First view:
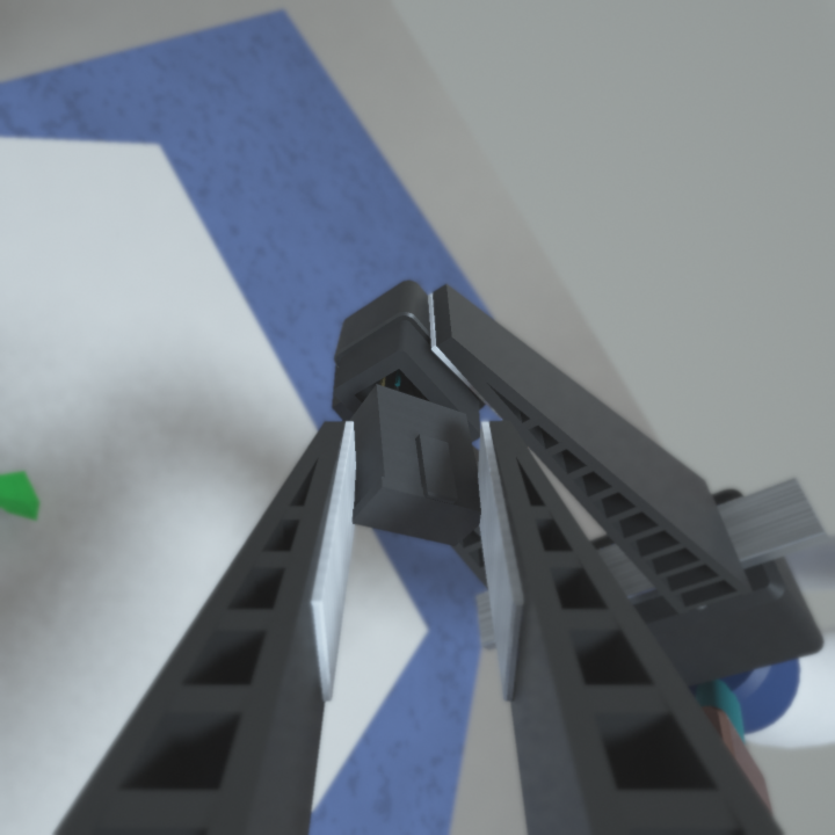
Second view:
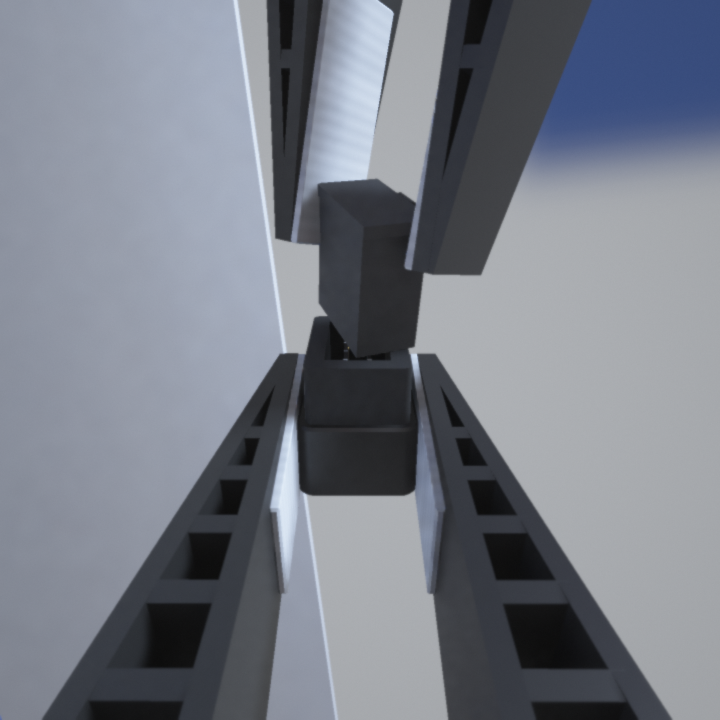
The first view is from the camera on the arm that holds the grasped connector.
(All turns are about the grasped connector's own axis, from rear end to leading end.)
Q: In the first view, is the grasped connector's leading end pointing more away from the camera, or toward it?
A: away
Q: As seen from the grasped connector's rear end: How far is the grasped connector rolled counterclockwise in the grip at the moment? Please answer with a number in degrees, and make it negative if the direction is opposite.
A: -31
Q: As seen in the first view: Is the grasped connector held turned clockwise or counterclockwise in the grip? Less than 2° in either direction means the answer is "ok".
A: clockwise
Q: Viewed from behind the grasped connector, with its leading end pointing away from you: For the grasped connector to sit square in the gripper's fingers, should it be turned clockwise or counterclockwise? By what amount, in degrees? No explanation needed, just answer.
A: counterclockwise, 31°
